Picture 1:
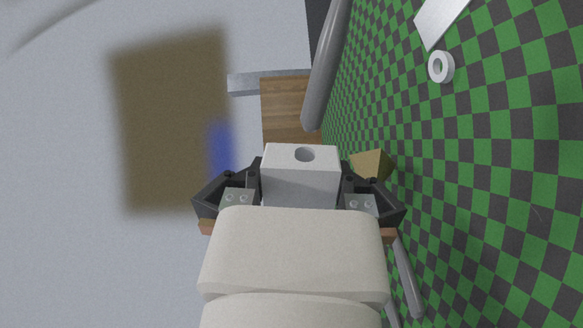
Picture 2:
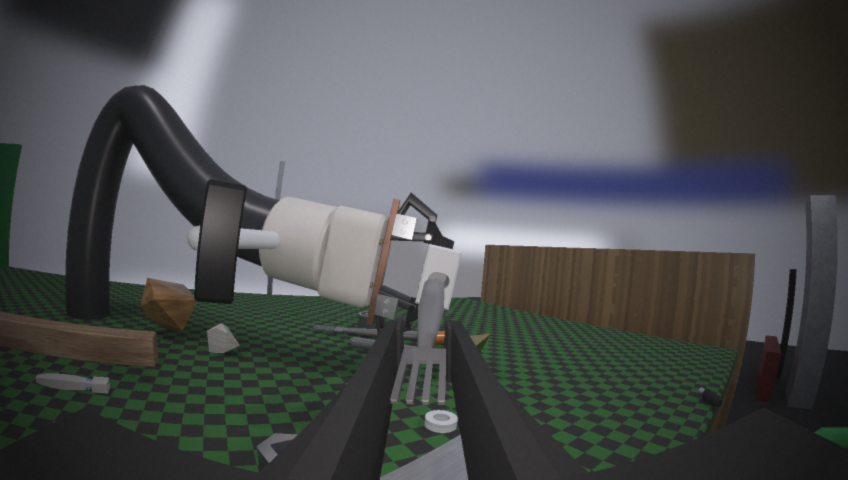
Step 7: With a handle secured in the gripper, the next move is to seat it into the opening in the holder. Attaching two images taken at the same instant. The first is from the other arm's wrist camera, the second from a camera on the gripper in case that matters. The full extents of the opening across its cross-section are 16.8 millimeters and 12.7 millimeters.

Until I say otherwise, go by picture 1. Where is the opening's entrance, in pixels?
[304, 154]
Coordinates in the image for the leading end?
[308, 128]
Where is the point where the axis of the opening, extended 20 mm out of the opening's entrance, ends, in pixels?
[306, 125]
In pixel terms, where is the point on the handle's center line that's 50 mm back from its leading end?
[332, 39]
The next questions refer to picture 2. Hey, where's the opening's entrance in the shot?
[438, 280]
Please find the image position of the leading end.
[434, 284]
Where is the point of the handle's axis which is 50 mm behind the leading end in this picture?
[430, 310]
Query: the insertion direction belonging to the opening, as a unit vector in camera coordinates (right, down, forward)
[0.00, 0.00, 1.00]
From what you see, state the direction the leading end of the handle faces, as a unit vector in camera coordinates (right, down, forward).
[0.07, -0.17, 0.98]
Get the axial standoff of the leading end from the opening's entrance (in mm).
20.0 mm
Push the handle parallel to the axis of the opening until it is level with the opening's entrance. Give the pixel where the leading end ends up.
[433, 281]
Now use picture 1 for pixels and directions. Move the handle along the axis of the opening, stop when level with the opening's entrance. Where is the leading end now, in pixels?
[306, 157]
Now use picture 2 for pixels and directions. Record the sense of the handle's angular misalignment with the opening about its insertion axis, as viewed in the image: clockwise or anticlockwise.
anticlockwise
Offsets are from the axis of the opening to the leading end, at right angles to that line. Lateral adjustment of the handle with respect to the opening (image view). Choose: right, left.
Right
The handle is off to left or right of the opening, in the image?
Left
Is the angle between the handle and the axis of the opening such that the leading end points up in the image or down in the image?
Up
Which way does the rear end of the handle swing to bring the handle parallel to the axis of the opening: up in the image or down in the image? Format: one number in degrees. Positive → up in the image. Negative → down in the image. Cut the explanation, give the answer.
10
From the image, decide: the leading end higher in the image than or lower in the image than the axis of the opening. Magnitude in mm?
Lower, 0.4 mm
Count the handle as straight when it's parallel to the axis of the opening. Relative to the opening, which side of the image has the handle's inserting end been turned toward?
Right
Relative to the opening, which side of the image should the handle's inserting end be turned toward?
Left
